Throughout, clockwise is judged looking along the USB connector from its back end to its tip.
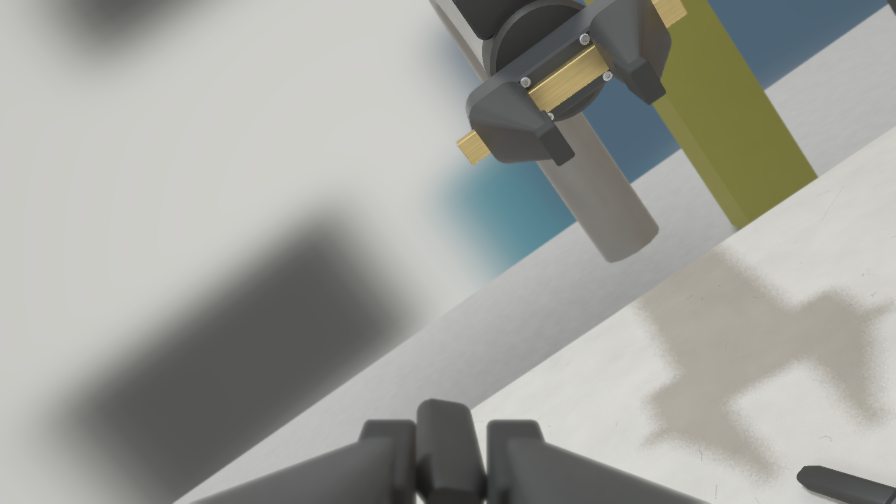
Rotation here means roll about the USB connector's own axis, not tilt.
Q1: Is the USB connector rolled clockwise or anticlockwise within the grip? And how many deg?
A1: Clockwise, 10.2 degrees

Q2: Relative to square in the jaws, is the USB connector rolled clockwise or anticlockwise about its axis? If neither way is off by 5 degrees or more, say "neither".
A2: Clockwise
